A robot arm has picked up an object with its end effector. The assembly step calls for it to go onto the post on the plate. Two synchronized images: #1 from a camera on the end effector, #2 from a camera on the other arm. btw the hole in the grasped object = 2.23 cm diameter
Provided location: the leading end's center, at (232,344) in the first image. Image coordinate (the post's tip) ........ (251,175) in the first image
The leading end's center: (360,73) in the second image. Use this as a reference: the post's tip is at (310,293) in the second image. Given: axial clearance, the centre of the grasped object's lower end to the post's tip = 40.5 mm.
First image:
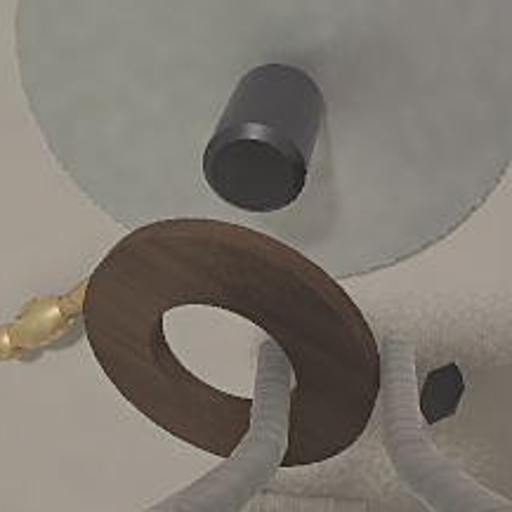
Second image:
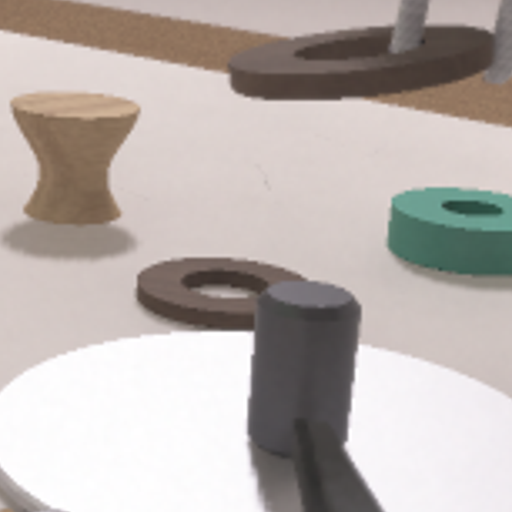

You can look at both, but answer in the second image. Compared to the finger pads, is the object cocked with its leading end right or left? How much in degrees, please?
Unclear from this view: probably between 5.0° right and 36.0° right. I'd look again from closer, or from another side.
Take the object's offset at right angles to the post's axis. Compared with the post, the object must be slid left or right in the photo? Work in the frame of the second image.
Left
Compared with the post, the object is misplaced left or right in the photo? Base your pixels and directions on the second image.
Right
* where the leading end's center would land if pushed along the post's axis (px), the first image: (278,190)
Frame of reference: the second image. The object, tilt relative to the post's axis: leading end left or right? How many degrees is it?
right, 9.9°
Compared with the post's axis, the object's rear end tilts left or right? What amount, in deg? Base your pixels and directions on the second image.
left, 9.9°
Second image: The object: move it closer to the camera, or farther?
Farther
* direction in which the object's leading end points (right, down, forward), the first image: [0.27, -0.67, 0.69]
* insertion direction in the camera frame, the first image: [0.10, -0.70, 0.71]
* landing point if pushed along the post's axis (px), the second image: (337,300)
